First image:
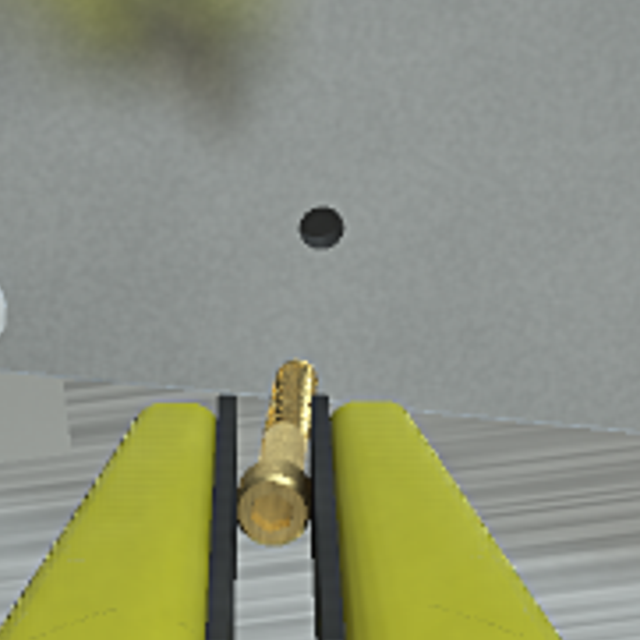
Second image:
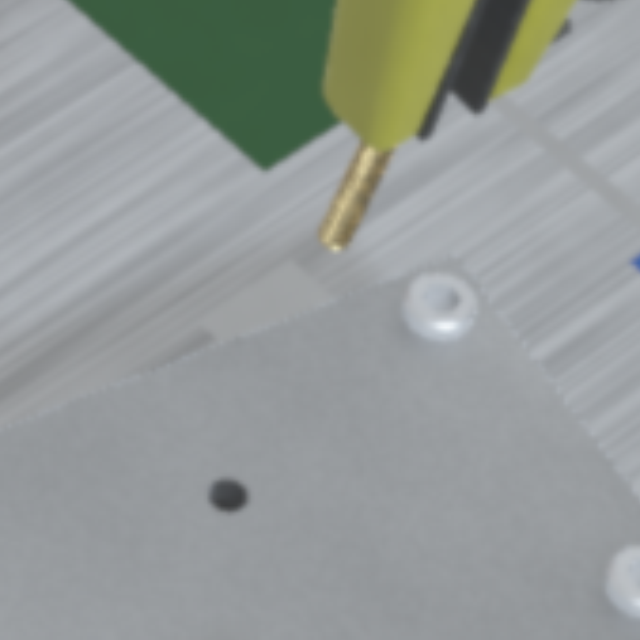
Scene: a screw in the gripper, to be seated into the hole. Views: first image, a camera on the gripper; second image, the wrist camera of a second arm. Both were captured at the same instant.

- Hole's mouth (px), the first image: [321, 228]
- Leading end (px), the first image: [296, 378]
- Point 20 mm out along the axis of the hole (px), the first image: [351, 312]
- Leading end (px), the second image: [333, 238]
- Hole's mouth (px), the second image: [228, 495]
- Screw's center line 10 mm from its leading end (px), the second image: [372, 155]
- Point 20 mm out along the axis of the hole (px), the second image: [260, 359]
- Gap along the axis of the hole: 32.6 mm
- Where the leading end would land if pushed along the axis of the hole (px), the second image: [274, 468]
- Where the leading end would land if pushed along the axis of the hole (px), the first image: [256, 231]

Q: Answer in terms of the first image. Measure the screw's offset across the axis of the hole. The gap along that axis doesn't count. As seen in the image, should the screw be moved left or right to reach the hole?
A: Right

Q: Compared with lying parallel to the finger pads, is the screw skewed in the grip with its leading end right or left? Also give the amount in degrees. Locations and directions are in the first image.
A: Right, 4 deg

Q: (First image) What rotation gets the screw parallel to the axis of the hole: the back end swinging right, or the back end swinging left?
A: Right

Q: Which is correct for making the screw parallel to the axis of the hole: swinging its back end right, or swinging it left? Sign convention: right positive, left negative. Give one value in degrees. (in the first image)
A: 8

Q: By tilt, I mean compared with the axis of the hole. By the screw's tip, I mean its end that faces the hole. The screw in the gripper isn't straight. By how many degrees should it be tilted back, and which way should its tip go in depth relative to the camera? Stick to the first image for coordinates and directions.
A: 5°, tip toward the camera
